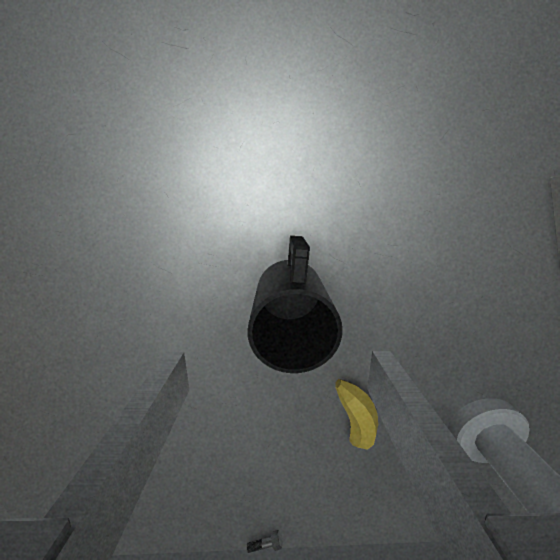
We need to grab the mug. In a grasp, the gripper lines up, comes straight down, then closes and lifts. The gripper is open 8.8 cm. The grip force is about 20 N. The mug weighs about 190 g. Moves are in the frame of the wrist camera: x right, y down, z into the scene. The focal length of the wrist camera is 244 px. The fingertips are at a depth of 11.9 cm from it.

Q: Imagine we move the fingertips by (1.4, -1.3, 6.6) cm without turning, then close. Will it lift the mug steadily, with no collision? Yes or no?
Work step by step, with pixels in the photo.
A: Open fingertips: (239, 319) and (355, 319)
Their height above the table: 8.2 cm
Way in: clear.
The fingers overlap it by 0.7 cm from their tips.
Width at the pads: 6.9 cm
Once gripped, the pads press on it head-on.
Weight: about 190 g
Center of mass: (292, 299), 0.2 cm horizontally from the middle of where it's gripped
The pads can hold that.
Answer: Yes

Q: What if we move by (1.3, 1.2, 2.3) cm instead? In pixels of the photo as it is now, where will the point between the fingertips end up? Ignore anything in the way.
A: (300, 375)

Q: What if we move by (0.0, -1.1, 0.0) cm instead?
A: (278, 346)

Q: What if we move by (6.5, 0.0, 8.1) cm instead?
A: (359, 333)

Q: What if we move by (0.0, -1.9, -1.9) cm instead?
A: (278, 340)

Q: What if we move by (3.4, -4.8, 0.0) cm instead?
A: (348, 271)

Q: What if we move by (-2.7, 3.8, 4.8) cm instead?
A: (238, 399)

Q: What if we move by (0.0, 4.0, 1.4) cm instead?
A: (278, 433)

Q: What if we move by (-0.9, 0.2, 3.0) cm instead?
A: (264, 354)
